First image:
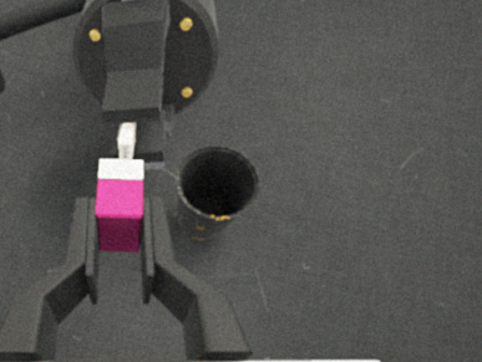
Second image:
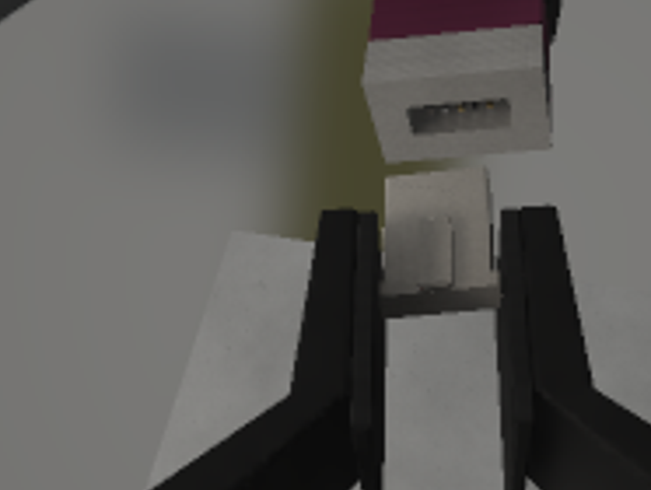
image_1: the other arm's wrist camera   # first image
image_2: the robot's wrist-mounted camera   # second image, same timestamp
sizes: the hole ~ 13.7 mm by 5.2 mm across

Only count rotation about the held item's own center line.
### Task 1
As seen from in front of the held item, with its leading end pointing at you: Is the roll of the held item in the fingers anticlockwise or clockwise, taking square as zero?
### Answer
clockwise
